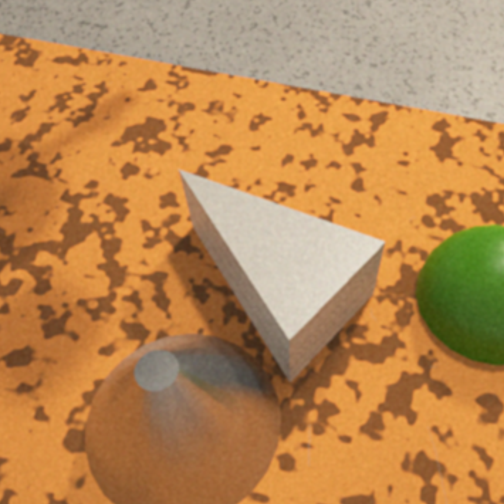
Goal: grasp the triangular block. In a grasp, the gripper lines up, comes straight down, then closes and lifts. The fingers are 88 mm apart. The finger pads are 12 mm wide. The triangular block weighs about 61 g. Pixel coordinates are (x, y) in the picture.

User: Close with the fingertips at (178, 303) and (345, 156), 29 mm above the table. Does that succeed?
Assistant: Yes.
